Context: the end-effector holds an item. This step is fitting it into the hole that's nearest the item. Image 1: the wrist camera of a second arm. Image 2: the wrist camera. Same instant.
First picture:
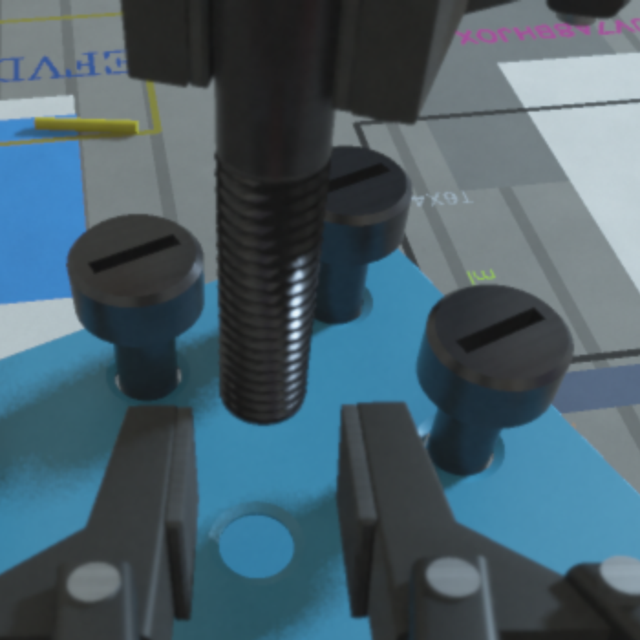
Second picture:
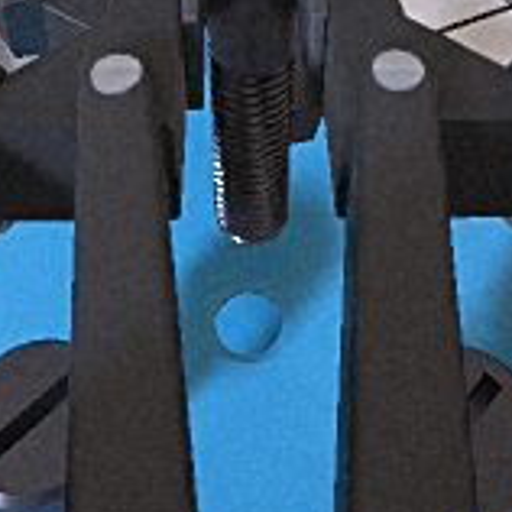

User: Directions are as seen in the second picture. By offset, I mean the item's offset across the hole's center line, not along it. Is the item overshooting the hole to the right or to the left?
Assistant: right
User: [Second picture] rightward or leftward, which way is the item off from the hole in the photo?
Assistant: rightward
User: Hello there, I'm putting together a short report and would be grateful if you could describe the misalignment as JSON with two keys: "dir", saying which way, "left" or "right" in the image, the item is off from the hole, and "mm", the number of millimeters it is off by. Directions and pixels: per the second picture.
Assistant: {"dir": "right", "mm": 1}
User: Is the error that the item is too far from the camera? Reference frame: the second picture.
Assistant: No
